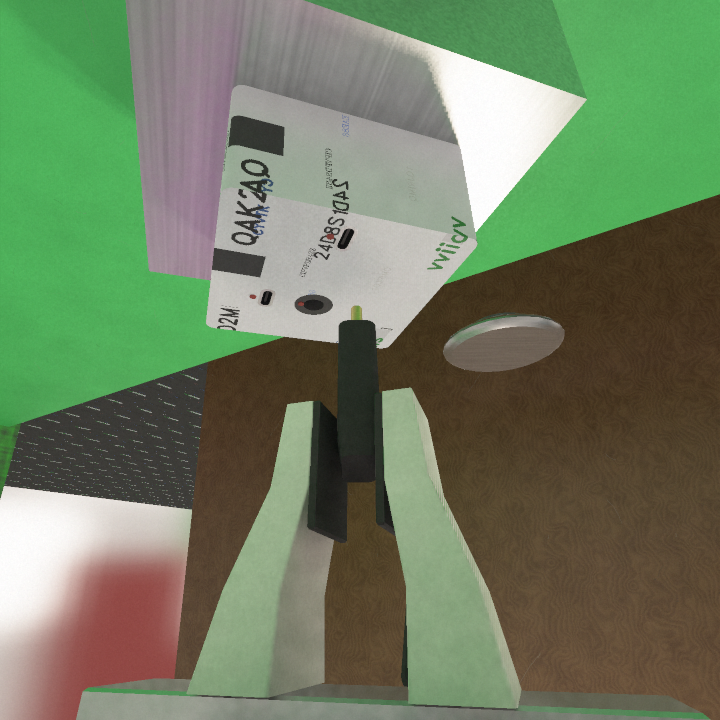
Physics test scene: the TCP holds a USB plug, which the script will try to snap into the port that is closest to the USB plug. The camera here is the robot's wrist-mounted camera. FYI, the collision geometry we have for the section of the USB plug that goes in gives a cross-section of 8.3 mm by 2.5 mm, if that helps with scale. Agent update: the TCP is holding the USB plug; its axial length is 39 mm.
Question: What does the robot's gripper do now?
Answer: Tilt the USB plug's back end 15° away from the camera, pivoting on its leading end. Turn it 18° clockwise, as seen from its back end. Shift the USB plug 0.20 cm left and 0.37 cm away from the camera. Then guide it straight in.

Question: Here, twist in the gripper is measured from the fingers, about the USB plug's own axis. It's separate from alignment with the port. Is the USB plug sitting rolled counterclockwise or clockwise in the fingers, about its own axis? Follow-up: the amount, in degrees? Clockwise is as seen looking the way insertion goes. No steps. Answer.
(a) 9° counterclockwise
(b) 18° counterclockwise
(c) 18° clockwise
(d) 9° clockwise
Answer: c

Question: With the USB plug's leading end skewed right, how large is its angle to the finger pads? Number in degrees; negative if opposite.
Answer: -4

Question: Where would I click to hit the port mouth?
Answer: (345, 239)

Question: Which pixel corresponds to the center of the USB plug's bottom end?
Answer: (356, 317)

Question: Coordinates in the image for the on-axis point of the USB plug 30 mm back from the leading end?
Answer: (358, 427)

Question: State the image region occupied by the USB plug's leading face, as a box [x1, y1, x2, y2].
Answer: [351, 304, 361, 329]

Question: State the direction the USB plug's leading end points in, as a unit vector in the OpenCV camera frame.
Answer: [-0.02, -0.76, 0.65]

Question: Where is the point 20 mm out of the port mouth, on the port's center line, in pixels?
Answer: (347, 304)

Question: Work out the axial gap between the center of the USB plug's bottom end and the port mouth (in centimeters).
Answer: 2.61 cm

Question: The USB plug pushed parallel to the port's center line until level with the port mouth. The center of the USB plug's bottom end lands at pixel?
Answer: (352, 229)
